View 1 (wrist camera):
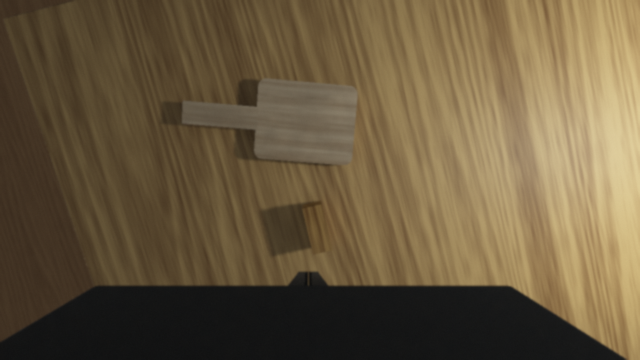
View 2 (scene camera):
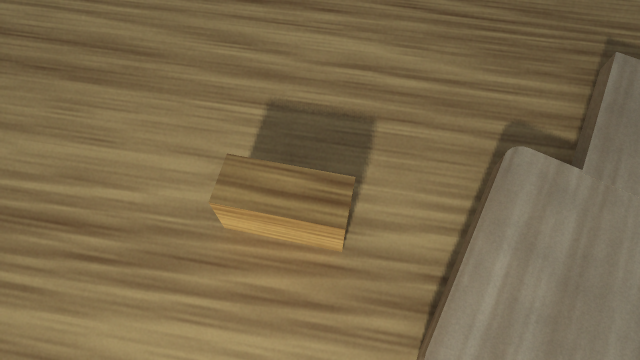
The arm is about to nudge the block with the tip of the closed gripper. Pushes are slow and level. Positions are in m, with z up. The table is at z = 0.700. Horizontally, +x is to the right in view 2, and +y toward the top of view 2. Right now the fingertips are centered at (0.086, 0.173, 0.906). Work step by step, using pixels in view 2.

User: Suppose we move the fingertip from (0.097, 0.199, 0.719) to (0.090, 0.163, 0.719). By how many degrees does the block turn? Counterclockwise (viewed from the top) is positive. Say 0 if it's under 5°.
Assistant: Center of mass: (286, 204)
Path: (356, 145) to (342, 218)
Looking along the push, its line passes 0.025 m left of the center of mass.
Pushing on the left turns it clockwise.
Answer: -32
